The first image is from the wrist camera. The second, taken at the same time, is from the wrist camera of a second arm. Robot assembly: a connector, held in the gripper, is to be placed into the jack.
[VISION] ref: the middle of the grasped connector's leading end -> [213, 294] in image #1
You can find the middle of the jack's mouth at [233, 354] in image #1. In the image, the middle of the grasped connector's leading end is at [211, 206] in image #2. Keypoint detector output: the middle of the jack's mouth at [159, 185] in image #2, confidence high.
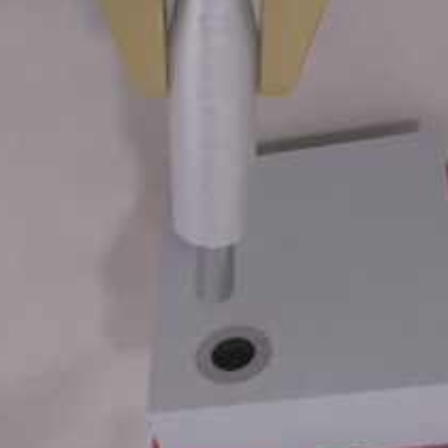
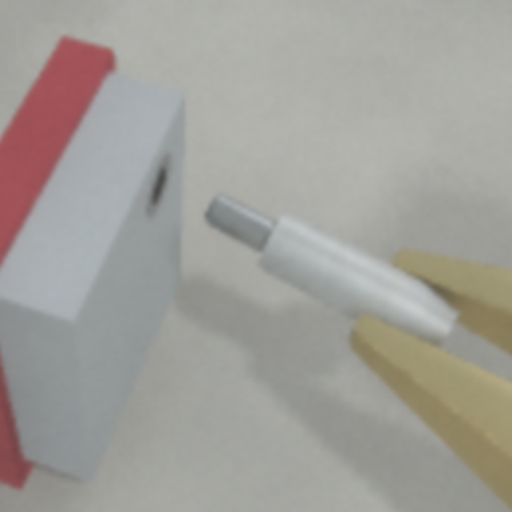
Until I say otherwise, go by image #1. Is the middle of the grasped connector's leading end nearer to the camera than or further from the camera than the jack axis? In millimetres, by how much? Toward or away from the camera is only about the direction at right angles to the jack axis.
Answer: 3.4 mm further

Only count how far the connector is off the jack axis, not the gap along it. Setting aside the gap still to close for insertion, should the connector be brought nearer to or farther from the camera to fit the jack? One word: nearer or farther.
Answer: nearer

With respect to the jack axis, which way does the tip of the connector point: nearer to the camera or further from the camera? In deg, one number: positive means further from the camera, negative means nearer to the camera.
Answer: -3

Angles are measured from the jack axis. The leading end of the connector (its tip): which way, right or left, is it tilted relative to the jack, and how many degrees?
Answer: Left, 11°

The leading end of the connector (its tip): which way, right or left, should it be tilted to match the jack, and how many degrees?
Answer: Right, 11°

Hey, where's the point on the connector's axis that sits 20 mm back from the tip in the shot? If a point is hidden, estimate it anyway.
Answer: [213, 155]

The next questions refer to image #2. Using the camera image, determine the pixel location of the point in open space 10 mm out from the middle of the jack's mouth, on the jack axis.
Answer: [220, 203]

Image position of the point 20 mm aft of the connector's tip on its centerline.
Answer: [325, 267]

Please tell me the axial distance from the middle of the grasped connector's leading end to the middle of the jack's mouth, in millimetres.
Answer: 8.2

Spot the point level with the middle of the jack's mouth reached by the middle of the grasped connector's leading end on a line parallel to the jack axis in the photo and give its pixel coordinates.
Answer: [162, 192]

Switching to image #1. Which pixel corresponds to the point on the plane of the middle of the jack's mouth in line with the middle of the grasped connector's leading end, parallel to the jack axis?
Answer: [224, 338]

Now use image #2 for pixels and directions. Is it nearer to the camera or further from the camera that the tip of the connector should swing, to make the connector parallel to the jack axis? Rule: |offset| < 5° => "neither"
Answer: neither

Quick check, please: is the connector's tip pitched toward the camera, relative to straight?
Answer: No
